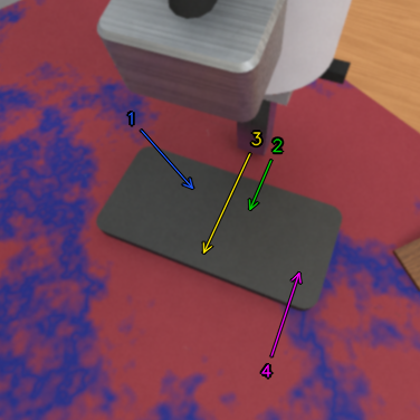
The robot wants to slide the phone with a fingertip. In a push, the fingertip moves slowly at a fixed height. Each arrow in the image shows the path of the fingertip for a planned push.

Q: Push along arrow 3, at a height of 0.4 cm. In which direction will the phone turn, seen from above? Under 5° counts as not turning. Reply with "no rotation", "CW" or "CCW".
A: no rotation
